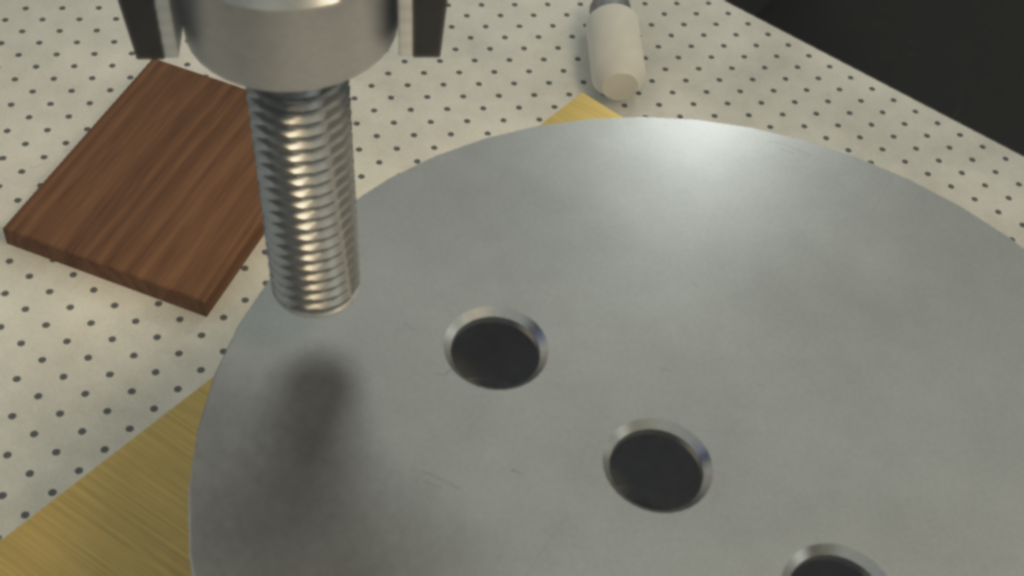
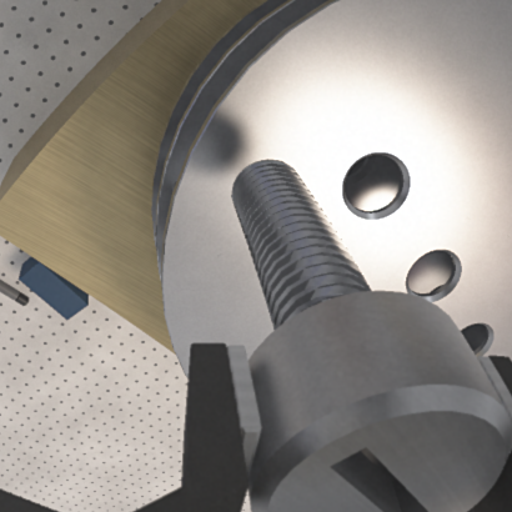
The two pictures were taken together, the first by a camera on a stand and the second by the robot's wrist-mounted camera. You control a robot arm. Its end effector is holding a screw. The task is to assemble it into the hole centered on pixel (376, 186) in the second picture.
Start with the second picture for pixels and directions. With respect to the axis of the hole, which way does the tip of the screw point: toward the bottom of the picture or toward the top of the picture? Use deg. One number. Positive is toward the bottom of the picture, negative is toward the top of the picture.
0
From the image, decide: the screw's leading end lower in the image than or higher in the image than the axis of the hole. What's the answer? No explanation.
Higher
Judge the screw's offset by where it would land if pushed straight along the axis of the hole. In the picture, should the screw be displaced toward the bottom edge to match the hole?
Yes
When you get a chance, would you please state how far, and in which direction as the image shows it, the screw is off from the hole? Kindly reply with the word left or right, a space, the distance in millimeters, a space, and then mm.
left 41.5 mm
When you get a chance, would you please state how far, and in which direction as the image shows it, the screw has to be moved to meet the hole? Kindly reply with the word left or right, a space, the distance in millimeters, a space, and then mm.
right 41.5 mm
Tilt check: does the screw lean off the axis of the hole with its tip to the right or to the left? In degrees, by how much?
3° right
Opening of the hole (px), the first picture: (496, 347)
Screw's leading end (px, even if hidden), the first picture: (316, 286)
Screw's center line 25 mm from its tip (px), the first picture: (309, 208)
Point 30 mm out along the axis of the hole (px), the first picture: (508, 262)
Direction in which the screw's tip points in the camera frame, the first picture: [-0.05, 0.64, 0.77]
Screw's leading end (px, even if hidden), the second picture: (267, 191)
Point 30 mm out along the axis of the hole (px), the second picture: (419, 232)
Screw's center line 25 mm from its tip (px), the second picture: (289, 235)
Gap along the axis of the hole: 18.2 mm
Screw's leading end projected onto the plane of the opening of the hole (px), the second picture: (252, 167)
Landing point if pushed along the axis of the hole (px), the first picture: (317, 336)
